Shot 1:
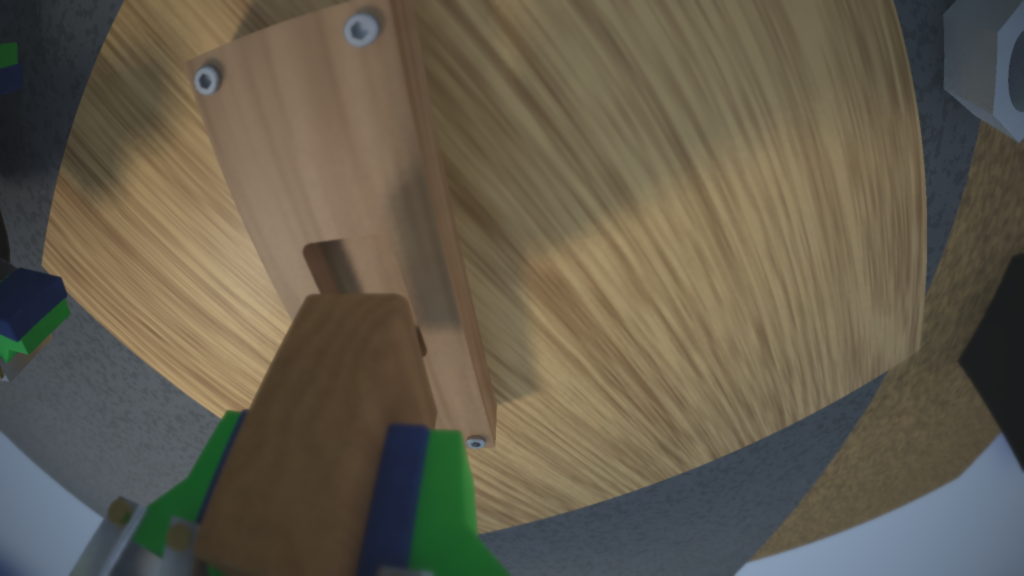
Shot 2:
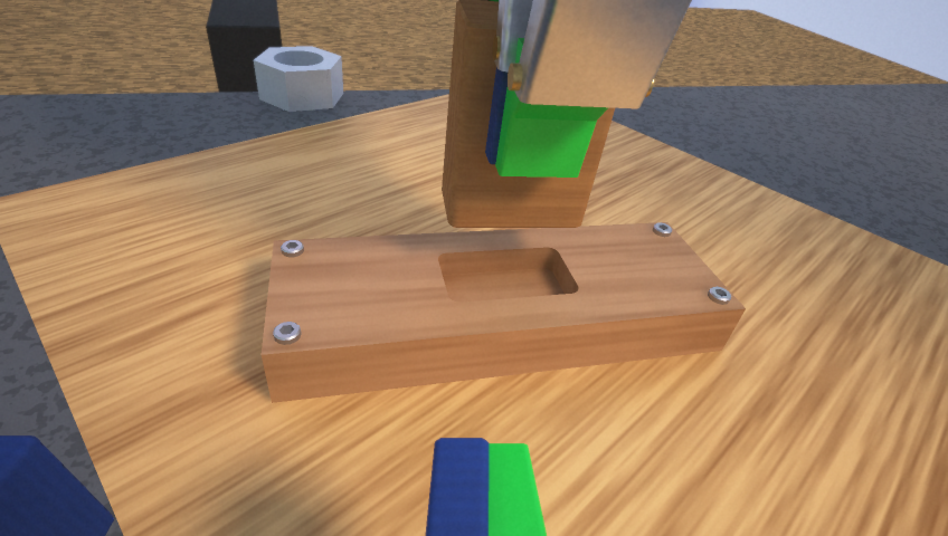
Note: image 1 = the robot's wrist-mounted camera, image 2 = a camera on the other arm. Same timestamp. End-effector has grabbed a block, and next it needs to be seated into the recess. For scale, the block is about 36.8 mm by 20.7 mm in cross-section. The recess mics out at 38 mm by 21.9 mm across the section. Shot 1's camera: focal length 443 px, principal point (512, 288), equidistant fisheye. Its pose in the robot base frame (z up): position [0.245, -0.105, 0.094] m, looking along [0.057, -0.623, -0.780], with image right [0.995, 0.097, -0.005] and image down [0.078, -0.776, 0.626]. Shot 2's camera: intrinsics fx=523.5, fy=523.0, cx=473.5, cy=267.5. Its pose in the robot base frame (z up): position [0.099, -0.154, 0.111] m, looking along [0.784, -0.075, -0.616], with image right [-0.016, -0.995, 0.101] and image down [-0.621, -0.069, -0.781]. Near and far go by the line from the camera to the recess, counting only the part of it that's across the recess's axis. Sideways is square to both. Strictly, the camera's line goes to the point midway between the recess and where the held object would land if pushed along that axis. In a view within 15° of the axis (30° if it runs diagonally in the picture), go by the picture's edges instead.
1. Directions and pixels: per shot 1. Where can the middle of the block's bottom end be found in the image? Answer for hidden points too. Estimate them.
(376, 361)

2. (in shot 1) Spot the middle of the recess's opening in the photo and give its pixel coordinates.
(367, 305)

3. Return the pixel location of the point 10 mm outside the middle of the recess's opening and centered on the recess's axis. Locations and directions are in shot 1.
(356, 335)

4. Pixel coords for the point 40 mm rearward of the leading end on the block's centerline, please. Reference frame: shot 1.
(324, 548)

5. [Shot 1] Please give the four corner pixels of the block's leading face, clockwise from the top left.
(306, 294), (404, 293), (436, 413), (357, 409)

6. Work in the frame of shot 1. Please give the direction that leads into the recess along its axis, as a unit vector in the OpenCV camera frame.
[0.00, -0.63, 0.78]

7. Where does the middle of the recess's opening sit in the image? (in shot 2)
(507, 272)

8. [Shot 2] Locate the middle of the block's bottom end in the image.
(509, 207)

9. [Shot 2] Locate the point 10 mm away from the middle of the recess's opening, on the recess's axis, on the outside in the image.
(512, 244)

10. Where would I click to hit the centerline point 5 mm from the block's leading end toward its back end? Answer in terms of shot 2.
(512, 192)

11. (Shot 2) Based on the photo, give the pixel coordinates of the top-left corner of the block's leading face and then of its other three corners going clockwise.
(443, 188), (561, 189), (580, 227), (450, 227)

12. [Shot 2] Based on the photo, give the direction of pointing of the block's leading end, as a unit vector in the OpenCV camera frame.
[-0.11, 0.76, 0.64]

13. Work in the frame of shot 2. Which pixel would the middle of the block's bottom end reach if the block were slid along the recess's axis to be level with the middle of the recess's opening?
(501, 258)

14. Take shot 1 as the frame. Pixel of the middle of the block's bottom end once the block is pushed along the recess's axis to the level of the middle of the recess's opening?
(393, 303)

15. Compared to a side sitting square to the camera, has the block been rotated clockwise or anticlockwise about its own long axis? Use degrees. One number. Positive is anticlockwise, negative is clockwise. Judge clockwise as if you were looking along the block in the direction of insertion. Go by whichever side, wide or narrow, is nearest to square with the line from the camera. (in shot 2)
17.1

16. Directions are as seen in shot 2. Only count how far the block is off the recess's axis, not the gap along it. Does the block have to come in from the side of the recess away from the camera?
Yes

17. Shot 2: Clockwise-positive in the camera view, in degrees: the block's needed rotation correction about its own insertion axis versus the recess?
-4.3°

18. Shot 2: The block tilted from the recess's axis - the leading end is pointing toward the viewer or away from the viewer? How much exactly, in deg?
away, 1.4 degrees

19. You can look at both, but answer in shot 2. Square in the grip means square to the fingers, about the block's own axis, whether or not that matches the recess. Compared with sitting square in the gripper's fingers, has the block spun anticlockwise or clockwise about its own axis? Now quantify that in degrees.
0.0 degrees
